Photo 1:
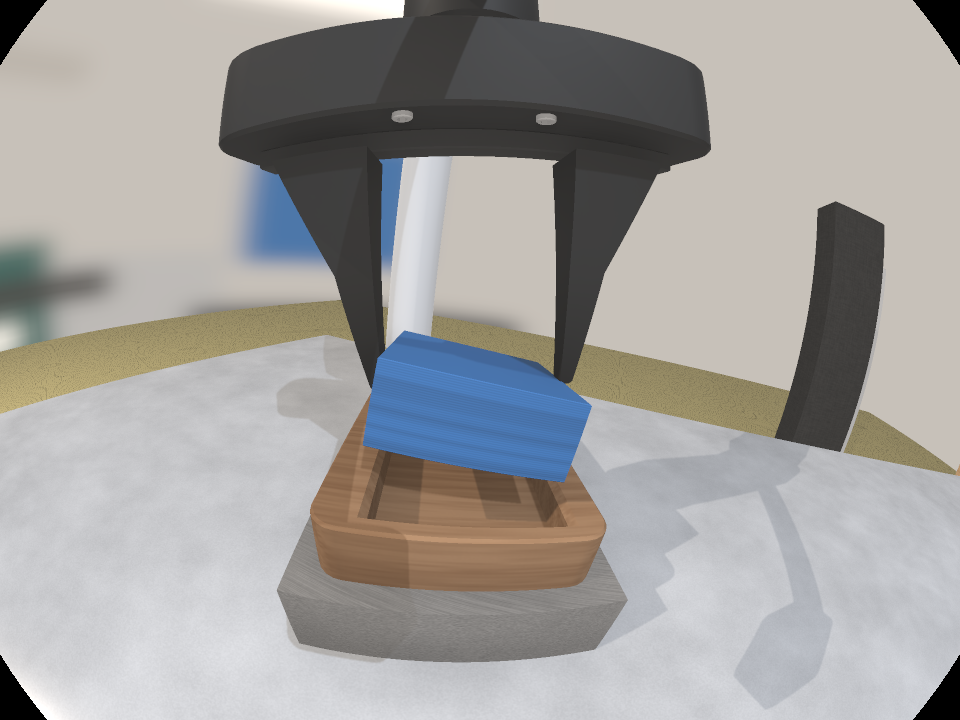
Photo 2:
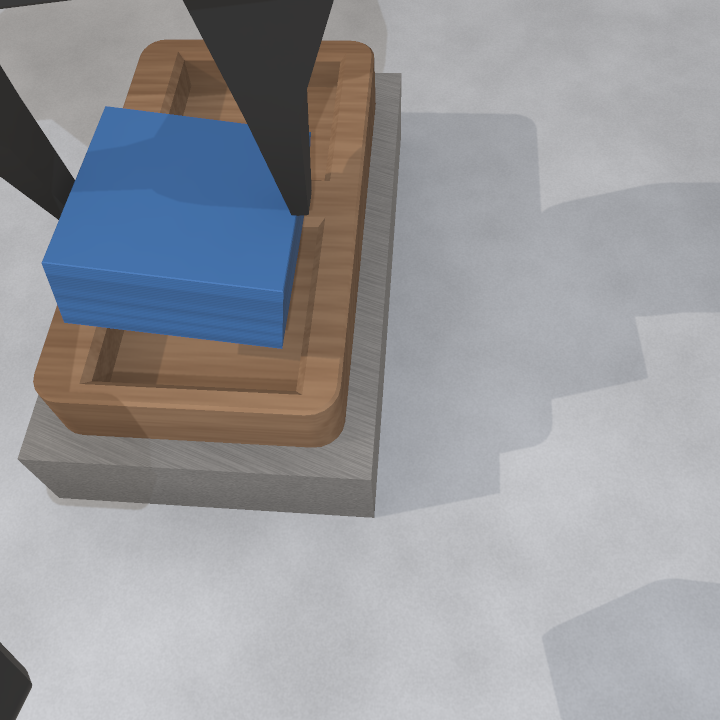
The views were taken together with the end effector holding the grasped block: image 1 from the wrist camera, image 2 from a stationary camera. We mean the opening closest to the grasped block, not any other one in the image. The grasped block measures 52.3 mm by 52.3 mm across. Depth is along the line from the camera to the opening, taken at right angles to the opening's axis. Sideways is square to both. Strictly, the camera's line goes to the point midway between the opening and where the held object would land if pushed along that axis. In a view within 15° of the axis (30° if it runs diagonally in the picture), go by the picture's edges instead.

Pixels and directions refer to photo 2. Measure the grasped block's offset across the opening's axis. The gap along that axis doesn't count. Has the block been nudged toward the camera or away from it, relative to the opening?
Away from it

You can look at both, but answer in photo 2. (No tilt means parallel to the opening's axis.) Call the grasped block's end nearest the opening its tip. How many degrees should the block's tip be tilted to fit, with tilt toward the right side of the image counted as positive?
8.5°

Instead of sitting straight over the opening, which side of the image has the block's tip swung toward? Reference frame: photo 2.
Left
